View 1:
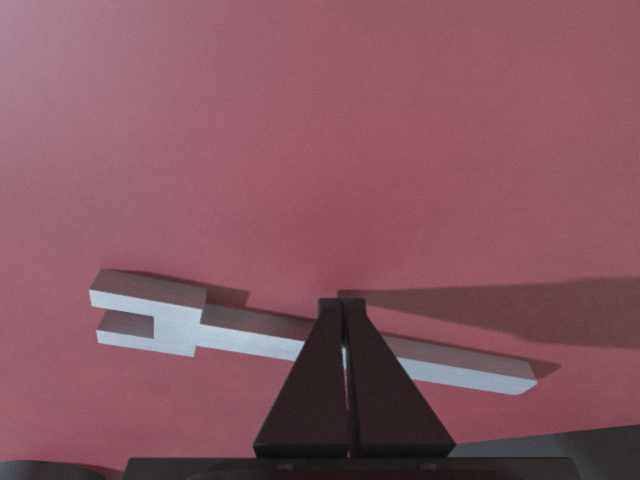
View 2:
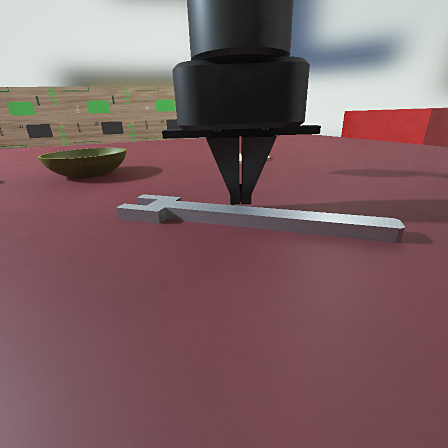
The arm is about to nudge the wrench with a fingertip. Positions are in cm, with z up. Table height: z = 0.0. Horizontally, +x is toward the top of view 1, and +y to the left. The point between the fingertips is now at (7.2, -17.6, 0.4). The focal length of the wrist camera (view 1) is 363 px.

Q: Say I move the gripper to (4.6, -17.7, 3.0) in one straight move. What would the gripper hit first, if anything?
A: Nothing

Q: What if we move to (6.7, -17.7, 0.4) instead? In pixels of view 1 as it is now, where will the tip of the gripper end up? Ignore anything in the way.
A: (343, 311)
